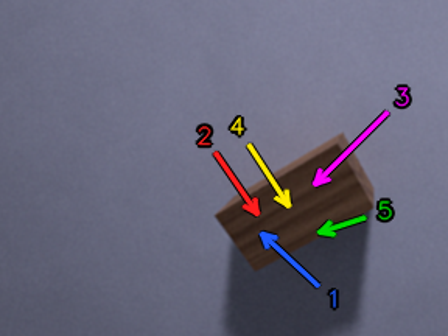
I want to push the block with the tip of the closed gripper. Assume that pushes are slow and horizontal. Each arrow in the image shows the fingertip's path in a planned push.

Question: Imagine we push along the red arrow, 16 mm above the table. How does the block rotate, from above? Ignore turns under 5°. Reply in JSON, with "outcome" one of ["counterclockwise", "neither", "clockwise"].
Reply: {"outcome": "counterclockwise"}
